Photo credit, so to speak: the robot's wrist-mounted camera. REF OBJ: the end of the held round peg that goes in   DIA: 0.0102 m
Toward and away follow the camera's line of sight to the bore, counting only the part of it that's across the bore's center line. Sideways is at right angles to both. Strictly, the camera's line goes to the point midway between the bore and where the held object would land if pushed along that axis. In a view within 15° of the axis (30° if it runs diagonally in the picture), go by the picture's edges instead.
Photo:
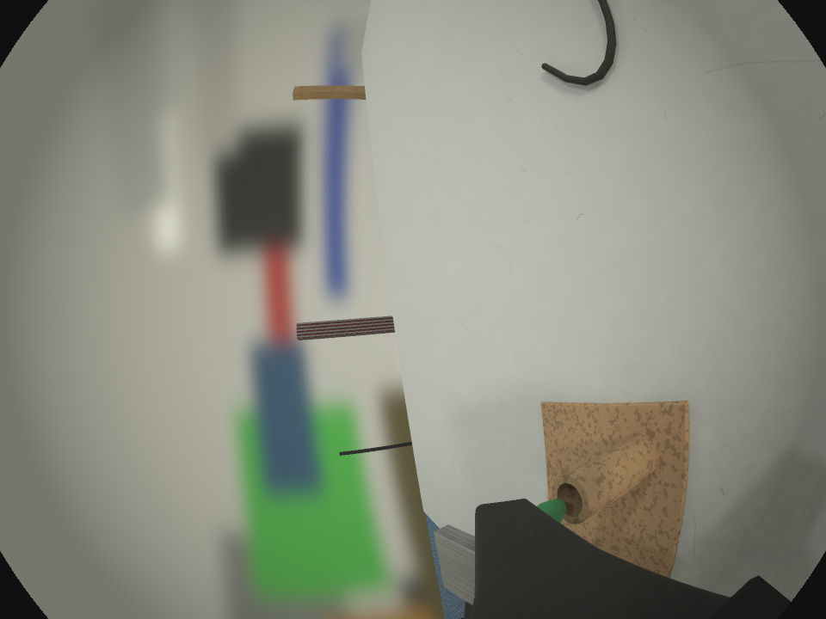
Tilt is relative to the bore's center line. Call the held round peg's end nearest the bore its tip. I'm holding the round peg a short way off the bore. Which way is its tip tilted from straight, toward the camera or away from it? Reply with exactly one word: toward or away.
away
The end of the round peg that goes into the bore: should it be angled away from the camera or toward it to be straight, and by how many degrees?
Toward the camera, 14°
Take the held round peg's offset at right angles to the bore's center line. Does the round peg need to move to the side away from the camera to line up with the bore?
No
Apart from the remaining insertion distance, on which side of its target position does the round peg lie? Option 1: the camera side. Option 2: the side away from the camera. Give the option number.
2
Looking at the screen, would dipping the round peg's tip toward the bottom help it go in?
Yes
